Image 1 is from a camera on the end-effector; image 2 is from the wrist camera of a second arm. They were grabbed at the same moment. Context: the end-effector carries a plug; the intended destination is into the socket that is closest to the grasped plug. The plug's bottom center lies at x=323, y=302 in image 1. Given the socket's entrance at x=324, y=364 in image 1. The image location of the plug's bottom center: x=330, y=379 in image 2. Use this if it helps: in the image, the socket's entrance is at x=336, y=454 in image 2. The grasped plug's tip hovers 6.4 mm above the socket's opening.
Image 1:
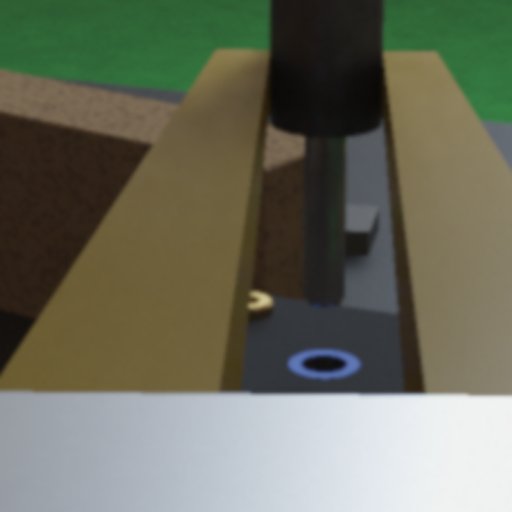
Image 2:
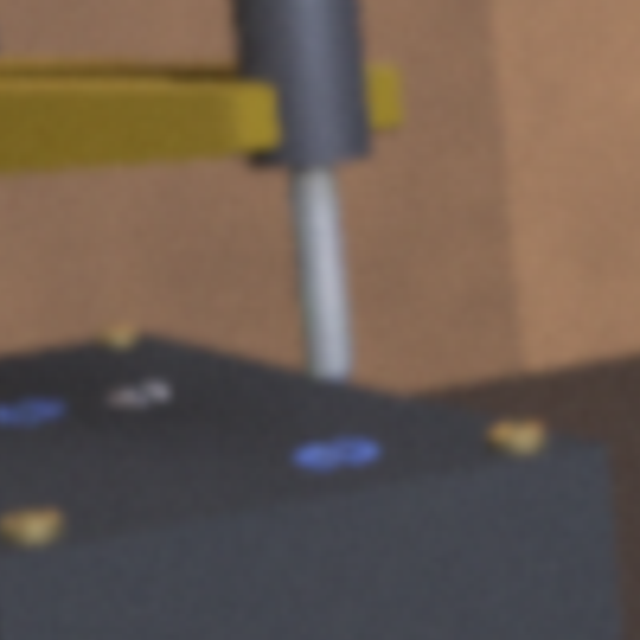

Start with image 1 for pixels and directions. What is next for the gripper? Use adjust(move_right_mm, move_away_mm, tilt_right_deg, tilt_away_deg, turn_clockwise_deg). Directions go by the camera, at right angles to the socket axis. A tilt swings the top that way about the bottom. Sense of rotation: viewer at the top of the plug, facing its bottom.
adjust(0.1, 0.0, 0, 0, 0)
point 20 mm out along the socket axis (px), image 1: x=326, y=167
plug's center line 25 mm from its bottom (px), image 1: x=326, y=50
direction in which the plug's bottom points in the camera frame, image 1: [-0.01, 0.97, 0.25]
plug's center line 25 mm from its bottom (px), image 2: x=301, y=74
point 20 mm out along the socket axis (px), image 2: x=313, y=215
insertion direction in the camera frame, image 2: [0.09, 0.96, 0.26]
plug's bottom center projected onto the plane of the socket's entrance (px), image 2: x=337, y=454
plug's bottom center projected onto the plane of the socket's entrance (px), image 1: x=322, y=364
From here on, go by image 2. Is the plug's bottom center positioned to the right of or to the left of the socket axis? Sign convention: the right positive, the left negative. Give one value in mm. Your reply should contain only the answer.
0.1
